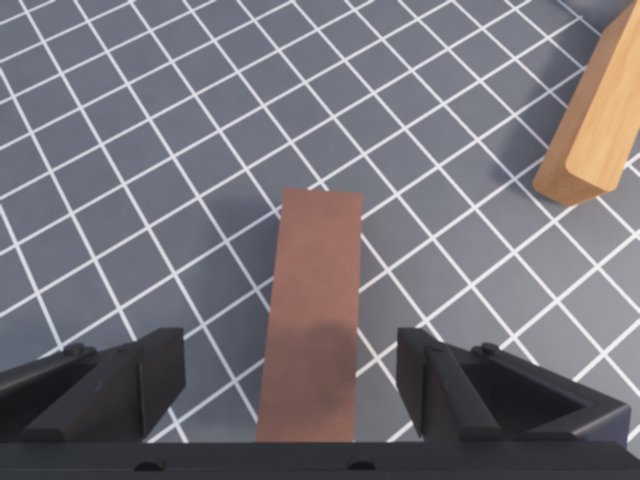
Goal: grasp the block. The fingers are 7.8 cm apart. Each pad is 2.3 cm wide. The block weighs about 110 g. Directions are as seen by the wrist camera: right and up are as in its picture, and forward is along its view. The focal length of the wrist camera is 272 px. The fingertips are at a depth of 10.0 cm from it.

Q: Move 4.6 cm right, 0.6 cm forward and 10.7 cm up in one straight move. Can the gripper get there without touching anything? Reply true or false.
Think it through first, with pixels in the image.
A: Path of the gripper's tip: (290, 356) to (409, 77)
Height above the table: 4.3 cm to 6.3 cm
Nothing is in the way.
Answer: true

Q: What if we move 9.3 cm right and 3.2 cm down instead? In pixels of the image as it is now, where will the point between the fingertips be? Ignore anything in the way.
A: (543, 443)

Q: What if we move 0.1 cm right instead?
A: (293, 356)

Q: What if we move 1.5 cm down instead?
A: (290, 398)

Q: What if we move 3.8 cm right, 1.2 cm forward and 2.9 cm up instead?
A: (385, 274)

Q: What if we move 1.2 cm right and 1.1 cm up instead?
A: (323, 327)

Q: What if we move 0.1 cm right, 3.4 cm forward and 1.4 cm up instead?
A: (300, 298)
